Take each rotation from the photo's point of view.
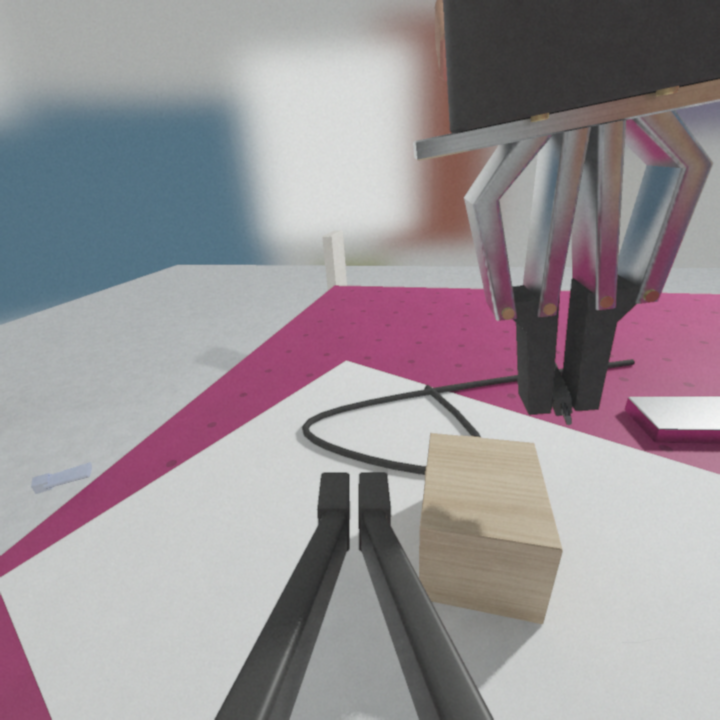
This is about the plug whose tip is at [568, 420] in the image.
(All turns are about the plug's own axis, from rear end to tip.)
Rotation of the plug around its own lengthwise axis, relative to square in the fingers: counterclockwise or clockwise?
Counterclockwise
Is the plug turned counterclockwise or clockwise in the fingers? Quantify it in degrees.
14° counterclockwise
